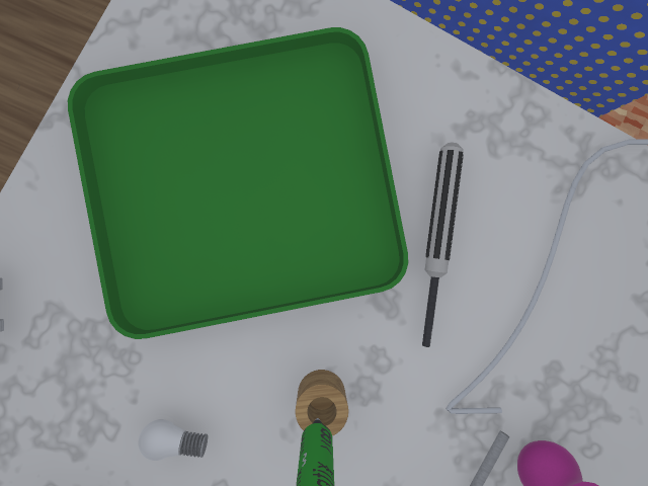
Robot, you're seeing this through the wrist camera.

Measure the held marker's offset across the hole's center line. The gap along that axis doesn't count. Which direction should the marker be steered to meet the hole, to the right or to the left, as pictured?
It should be steered to the right.

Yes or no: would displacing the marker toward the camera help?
Yes
